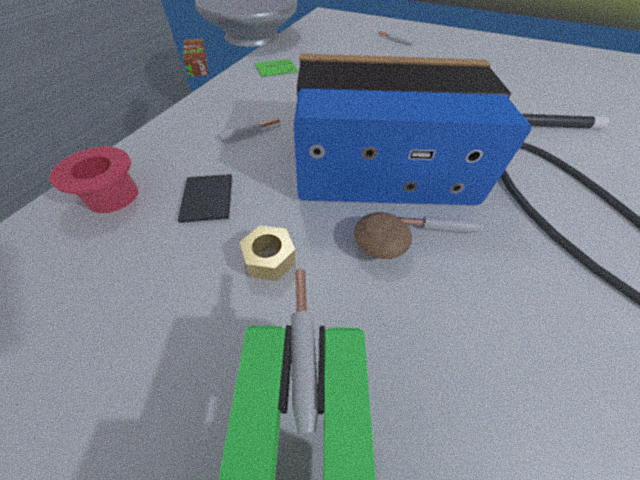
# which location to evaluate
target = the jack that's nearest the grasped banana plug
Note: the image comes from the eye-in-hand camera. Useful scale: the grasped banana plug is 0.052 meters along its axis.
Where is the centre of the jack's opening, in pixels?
[317, 151]

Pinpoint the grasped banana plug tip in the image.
[300, 270]

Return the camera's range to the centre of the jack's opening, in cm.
16.5 cm

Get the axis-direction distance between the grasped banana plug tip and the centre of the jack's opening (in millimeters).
78.2 mm

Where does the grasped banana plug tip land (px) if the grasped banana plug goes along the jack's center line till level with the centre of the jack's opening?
[308, 150]

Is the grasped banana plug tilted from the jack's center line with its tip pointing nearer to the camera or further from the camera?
Nearer

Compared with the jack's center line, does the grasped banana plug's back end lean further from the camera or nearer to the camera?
Further

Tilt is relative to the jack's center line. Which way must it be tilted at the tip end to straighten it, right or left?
right
